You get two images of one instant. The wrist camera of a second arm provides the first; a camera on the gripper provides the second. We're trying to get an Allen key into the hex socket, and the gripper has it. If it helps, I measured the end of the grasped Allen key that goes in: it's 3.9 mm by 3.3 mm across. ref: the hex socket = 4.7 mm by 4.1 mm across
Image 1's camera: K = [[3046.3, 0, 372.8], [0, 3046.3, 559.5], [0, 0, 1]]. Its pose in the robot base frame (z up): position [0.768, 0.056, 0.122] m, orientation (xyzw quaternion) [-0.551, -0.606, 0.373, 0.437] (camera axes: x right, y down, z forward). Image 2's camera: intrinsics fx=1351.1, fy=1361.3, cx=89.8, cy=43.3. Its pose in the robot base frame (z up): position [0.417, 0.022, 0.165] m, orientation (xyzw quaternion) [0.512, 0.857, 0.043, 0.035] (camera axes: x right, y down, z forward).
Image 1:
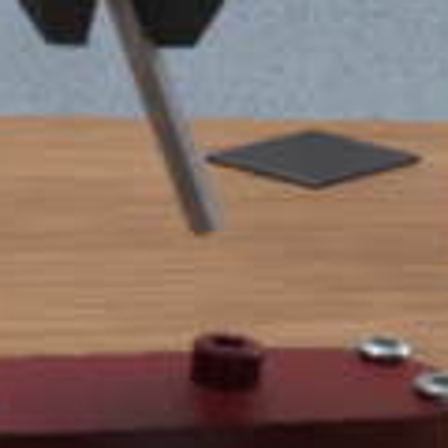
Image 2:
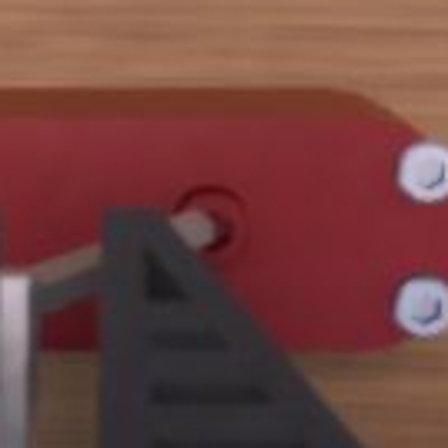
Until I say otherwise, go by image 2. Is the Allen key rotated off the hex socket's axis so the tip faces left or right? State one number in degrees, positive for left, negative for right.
-25

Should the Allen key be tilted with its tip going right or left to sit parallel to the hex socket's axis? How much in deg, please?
25 degrees left

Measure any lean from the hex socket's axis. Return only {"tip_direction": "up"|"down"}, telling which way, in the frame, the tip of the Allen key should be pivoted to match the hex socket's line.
{"tip_direction": "up"}

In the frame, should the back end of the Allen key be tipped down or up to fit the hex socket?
down

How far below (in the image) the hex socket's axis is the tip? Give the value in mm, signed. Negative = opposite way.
-3

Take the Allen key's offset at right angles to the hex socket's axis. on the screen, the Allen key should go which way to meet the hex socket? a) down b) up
a

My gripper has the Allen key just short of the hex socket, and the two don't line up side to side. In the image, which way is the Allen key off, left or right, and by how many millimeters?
Left, 3 mm

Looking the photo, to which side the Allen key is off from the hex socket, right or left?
Left
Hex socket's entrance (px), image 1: (228, 342)
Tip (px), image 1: (206, 229)
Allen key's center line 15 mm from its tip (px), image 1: (161, 105)
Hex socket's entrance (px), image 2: (212, 231)
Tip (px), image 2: (196, 229)
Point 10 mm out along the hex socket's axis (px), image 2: (220, 257)
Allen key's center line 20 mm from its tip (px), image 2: (108, 263)
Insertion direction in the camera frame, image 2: [0.02, -0.11, 0.99]
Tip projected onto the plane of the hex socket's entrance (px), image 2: (188, 200)
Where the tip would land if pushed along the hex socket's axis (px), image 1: (195, 334)
